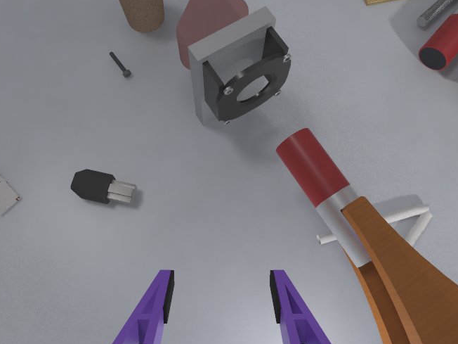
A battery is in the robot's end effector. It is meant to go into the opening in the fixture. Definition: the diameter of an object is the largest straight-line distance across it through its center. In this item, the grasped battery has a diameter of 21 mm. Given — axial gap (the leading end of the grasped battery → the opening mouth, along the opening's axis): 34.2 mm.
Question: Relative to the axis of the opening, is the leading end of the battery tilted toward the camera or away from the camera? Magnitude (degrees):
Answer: 0°
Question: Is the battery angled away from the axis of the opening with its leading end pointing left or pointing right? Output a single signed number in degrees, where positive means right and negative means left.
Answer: 0
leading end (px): (291, 139)
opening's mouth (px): (256, 90)
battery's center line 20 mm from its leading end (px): (314, 170)
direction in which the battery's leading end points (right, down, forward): [-0.53, -0.80, 0.29]
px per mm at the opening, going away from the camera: 0.6
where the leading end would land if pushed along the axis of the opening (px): (255, 90)
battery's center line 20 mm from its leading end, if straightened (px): (314, 170)
